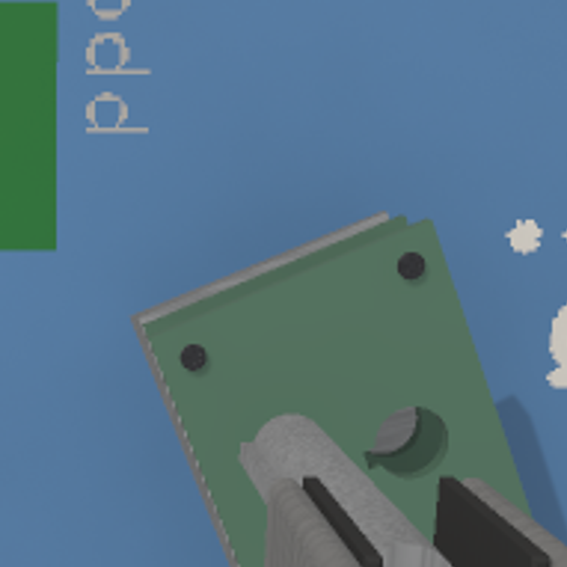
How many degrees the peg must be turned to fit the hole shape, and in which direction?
23° counterclockwise
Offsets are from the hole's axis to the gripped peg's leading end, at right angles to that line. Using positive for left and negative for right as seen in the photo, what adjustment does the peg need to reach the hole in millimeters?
-22.2 mm
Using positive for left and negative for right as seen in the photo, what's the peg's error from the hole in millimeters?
+22.2 mm
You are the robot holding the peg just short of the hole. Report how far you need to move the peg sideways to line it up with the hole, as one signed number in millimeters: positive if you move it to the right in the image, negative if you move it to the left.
+22.2 mm
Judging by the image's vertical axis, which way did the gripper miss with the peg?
Up
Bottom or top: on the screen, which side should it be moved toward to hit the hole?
bottom
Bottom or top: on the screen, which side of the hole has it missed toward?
top
